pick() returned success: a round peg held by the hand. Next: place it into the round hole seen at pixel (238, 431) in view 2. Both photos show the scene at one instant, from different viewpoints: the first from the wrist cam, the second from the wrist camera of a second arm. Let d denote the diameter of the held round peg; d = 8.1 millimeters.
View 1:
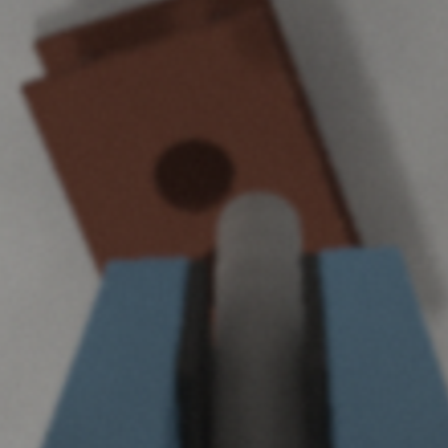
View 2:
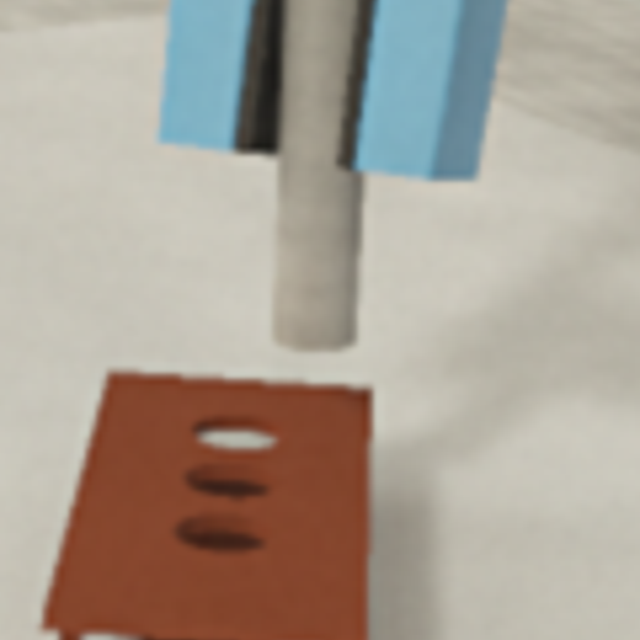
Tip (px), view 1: (259, 227)
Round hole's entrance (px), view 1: (194, 176)
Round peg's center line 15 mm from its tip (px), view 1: (259, 333)
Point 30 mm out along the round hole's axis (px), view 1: (183, 374)
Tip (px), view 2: (313, 338)
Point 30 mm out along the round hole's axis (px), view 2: (255, 126)
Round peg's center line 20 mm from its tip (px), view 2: (323, 133)
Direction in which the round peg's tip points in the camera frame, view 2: [-0.05, 0.95, 0.29]
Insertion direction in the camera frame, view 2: [-0.07, 0.96, 0.27]
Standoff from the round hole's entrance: 10.2 mm
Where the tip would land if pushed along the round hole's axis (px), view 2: (307, 441)
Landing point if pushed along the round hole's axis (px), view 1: (258, 169)
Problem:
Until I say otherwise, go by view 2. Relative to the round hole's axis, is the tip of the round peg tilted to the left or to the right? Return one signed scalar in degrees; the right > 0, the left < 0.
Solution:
1
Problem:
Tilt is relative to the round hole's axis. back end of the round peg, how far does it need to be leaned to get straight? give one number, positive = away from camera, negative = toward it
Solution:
+2°
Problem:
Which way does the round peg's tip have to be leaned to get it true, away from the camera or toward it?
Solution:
Toward
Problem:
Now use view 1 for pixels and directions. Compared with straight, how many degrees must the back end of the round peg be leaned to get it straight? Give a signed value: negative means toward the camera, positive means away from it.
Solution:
-2°
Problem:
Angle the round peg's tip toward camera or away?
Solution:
away
